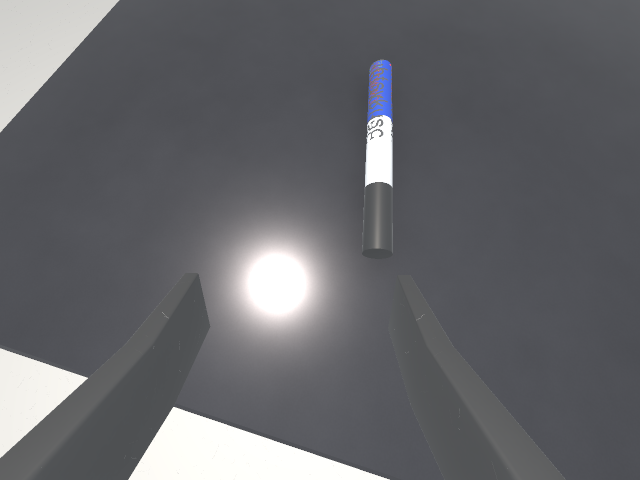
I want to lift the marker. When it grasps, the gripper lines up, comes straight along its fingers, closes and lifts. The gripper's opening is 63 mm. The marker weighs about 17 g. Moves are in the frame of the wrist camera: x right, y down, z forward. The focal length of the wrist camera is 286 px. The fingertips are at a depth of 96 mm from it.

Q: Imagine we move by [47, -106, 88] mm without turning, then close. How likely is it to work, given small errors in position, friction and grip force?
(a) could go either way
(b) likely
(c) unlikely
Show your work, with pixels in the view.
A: Open fingertips: [333, 108] and [430, 109]
Their height above the table: 14 mm
Way in: clear.
The fingers overlap it by 17 mm from their tips.
Width at the pads: 15 mm
Once gripped, the pads press on it about 5° from head-on.
Weight: about 17 g
Center of mass: [379, 149]
The pads can hold that.
Answer: b
